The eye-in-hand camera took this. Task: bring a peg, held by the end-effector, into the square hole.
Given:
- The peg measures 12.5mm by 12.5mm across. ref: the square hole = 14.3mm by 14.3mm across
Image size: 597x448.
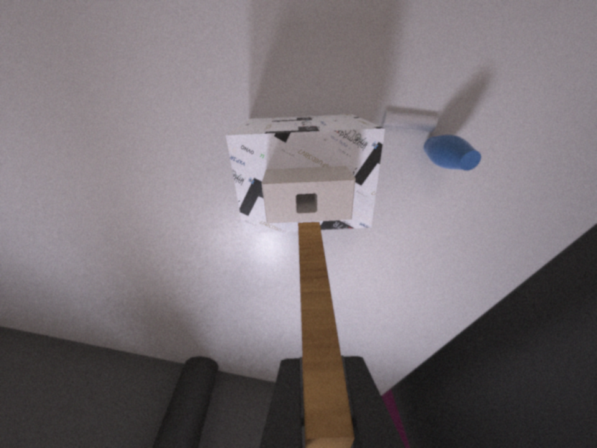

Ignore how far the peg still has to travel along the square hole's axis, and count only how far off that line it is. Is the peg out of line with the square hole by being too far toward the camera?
No

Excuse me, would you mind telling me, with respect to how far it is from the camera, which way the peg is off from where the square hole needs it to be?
Too far from the camera

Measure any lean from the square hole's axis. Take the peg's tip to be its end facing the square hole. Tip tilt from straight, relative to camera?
6° toward the camera.

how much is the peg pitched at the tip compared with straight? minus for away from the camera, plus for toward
+6°

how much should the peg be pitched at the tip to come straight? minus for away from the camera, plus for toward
-6°
